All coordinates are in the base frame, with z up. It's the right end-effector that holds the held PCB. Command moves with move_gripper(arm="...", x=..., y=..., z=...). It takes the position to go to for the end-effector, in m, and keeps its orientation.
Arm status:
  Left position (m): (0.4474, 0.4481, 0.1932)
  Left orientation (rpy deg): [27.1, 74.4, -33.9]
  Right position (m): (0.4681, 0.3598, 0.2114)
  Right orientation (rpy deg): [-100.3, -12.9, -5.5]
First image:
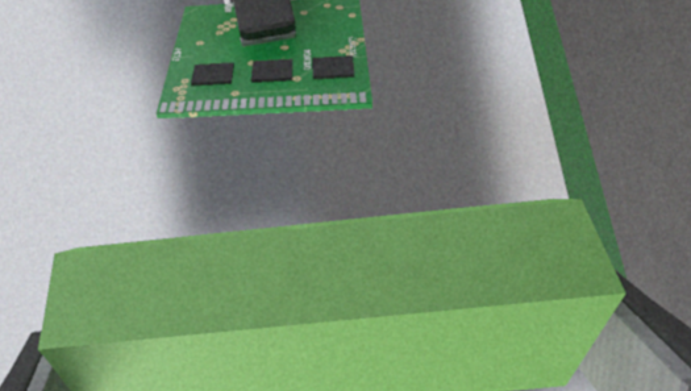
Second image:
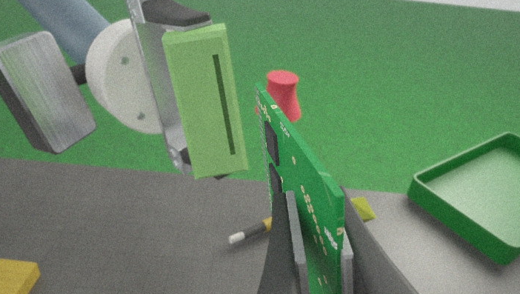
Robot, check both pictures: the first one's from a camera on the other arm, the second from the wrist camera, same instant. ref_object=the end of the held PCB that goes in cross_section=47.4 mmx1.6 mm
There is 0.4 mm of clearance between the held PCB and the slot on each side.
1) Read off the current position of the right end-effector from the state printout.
(0.4681, 0.3598, 0.2114)

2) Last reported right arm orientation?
[-100.3, -12.9, -5.5]
